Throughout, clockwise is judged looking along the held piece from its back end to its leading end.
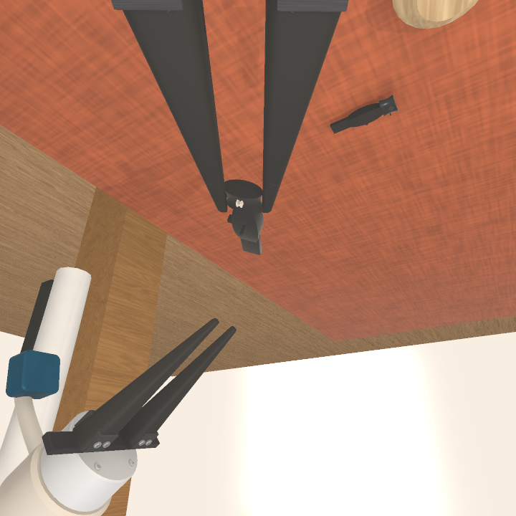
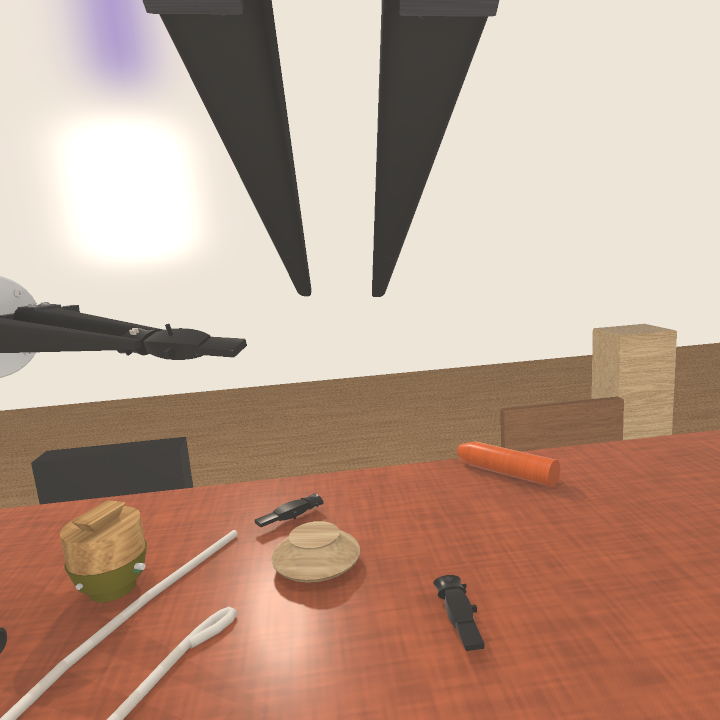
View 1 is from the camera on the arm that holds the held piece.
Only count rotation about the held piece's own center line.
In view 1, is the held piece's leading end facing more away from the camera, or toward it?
Away
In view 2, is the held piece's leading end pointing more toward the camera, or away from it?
Toward
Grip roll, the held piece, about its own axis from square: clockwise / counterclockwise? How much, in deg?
Clockwise, 17 deg
